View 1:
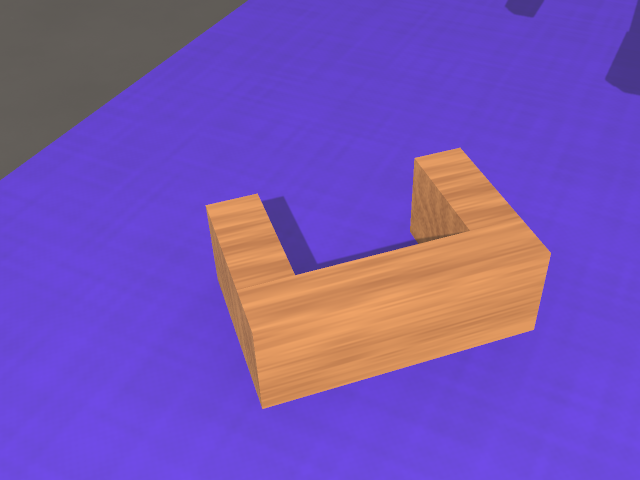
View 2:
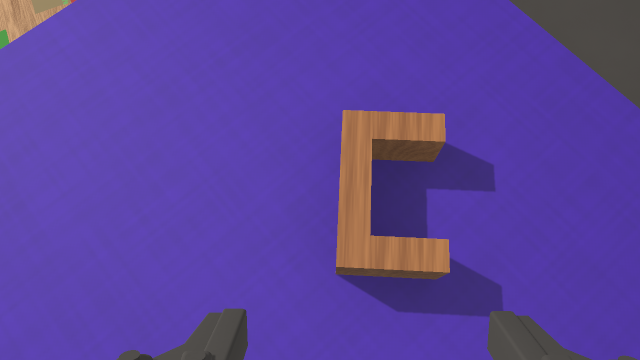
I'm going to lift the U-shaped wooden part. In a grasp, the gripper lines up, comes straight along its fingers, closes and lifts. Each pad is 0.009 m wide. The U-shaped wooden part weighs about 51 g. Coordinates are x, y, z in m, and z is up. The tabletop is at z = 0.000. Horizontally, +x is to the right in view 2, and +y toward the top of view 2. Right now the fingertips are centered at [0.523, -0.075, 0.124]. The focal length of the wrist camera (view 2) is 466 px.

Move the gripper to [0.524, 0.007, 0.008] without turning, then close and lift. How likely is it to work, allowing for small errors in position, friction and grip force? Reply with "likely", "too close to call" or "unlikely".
likely
